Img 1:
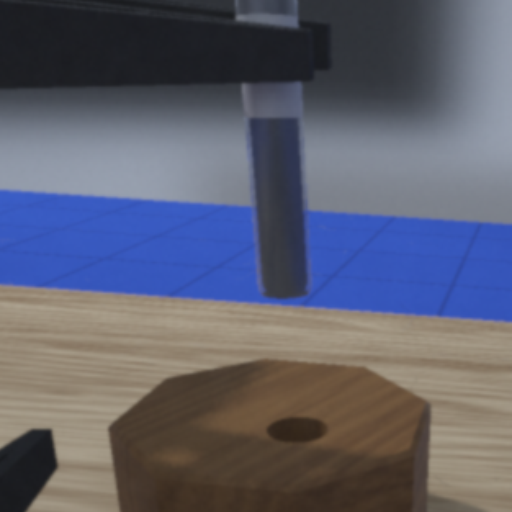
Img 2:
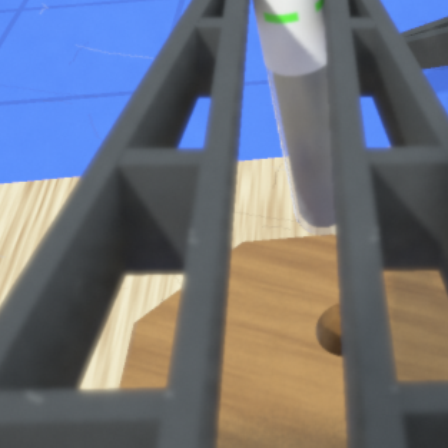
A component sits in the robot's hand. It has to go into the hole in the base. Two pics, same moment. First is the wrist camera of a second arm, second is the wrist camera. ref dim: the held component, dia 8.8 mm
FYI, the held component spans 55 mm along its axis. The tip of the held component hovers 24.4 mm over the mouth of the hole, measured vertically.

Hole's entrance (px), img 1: [297, 429]
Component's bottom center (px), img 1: [285, 293]
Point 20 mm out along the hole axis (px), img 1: [294, 321]
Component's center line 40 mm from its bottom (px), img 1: [268, 27]
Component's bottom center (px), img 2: [326, 214]
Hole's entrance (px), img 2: [350, 327]
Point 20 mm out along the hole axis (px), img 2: [339, 228]
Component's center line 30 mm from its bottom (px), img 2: [295, 39]
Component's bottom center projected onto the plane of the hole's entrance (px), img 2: [341, 337]
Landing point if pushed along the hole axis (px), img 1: [290, 425]
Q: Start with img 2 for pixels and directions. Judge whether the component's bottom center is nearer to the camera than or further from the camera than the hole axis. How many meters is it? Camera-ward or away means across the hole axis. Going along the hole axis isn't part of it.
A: Nearer, 0.0016 m
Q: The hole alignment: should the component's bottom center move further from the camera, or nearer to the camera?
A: Further
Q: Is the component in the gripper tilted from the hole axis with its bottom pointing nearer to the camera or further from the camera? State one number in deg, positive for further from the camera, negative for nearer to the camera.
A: 2
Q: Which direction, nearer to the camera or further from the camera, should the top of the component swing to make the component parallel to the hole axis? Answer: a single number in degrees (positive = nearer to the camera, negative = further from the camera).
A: -2
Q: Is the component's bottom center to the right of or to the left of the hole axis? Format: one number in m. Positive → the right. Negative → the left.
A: -0.0016
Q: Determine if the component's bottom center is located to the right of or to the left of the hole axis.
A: Left
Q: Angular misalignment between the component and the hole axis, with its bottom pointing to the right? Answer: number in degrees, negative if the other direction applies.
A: 2
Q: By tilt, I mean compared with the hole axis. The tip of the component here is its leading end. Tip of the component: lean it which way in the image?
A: Left
